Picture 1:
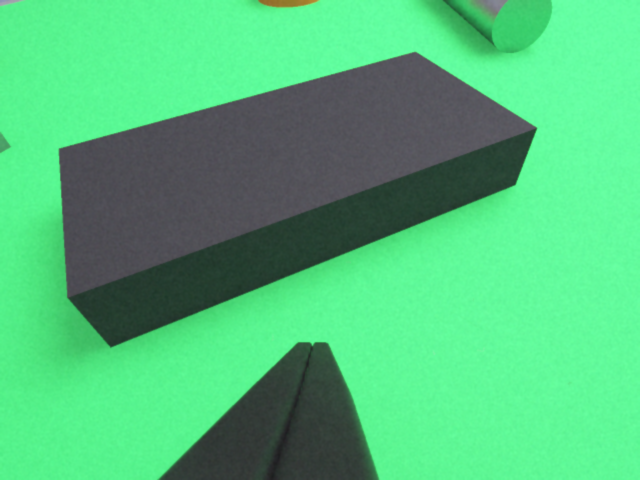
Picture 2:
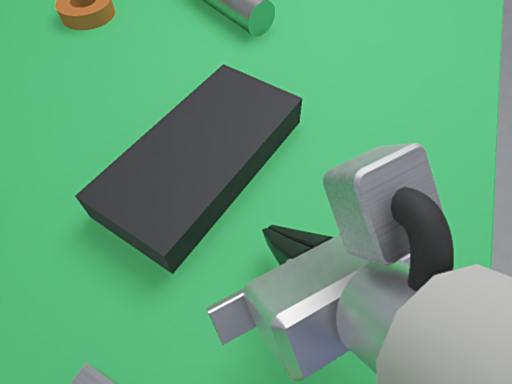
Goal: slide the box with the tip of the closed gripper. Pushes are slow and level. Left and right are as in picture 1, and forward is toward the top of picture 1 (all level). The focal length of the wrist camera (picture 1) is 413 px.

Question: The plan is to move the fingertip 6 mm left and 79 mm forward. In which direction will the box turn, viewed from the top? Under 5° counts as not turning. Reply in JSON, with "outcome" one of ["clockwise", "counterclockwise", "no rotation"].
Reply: {"outcome": "no rotation"}
